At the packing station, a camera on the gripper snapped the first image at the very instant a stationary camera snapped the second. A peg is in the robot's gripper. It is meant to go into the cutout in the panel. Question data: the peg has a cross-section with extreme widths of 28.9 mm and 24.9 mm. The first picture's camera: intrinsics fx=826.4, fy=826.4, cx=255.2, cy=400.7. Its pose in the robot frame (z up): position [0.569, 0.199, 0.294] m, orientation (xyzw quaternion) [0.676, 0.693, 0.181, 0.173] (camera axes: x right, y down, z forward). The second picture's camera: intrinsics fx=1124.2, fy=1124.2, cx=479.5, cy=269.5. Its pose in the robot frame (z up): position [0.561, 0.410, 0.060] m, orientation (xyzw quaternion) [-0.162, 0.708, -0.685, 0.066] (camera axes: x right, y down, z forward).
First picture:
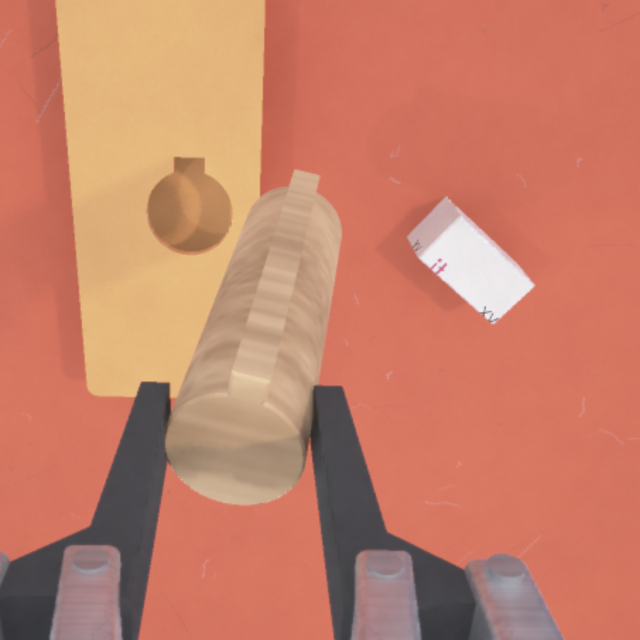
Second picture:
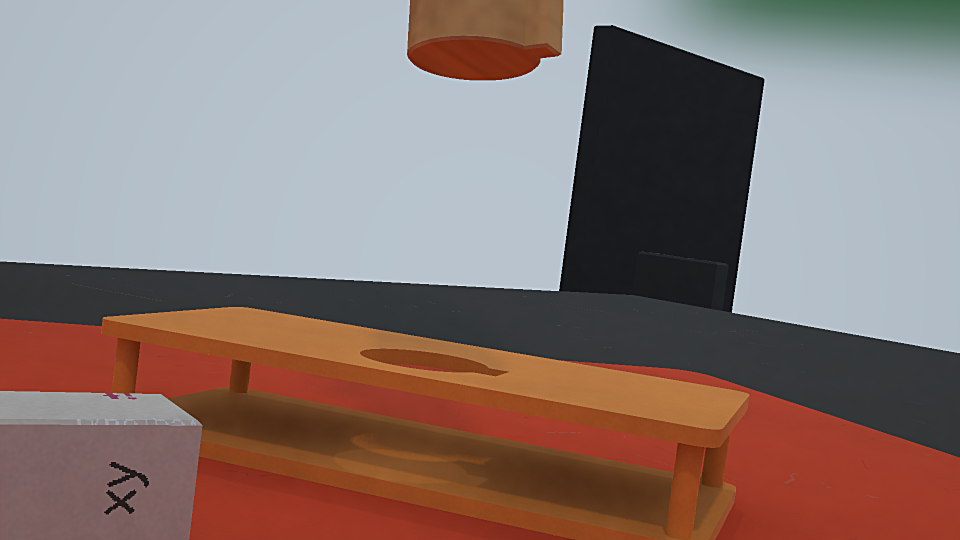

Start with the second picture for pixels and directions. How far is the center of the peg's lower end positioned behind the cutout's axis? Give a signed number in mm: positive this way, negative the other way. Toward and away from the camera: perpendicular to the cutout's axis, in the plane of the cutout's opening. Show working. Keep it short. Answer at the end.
The second picture: tip at (473, 61), cutout at (424, 360)
The first picture: tip at (293, 231), cutout at (189, 213)
Let g be the gap along the axis, d the offset away from the second picture's camera, and s the offset to the right in the second picture
s ≈ 2.3 mm
In the second picture it looks 56.3 mm out along the axis: 0.99 g + 0.14 d = 56.3
In the first picture it looks 26.8 mm across the axis (right is positive): -0.83 d - 0.55 s = 26.8
Solving: g = 61.7 mm, d = -33.8 mm
Answer: -33.8

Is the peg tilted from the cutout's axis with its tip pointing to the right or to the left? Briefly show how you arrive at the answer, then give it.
Tip at (473, 61)
10 mm back along its center line: (476, 9)
If it were straight, that would be at (480, 7)
The difference has a component of 3.9 px to the left
At about 5.35 px/mm, that's 3.9 / 5.35 = 0.7 mm
Its tail end leans asin(0.7 / 10) = 4° that way, so its tip points to the right
Answer: right

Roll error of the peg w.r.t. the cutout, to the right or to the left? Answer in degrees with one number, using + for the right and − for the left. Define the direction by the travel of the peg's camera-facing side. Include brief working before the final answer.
Across its tip, its midline runs from (409, 69) to (541, 53)
Matched to the cutout, that would run from (404, 65) to (545, 57)
So it's rolled about 10° to the left
Answer: -10

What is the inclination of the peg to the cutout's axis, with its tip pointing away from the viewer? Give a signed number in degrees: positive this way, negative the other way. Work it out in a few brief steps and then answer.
If it were straight, the peg would be seen about 97° from end-on
It's seen about 108° from end-on
Its tail end leans 108 - 97 = 11° away from the viewer, so its tip points toward the viewer
Answer: -11

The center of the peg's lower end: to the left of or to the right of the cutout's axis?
right

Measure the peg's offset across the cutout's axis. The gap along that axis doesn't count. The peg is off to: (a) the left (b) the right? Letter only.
b

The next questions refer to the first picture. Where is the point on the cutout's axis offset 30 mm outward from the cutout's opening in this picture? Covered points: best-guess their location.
(183, 242)

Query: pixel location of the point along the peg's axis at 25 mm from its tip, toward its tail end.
(280, 277)

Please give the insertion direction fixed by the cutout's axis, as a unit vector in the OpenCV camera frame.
[0.00, -0.48, 0.88]

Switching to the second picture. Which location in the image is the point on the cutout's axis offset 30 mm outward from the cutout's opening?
(441, 224)

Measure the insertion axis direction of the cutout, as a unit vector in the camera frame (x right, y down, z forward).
[-0.13, 0.99, 0.05]

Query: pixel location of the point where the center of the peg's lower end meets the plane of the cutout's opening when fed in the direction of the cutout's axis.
(432, 386)

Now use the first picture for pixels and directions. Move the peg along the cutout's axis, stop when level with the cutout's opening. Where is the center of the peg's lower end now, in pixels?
(284, 173)

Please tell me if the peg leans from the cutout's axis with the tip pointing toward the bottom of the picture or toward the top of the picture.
up

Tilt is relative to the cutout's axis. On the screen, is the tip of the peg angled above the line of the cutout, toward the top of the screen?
Yes
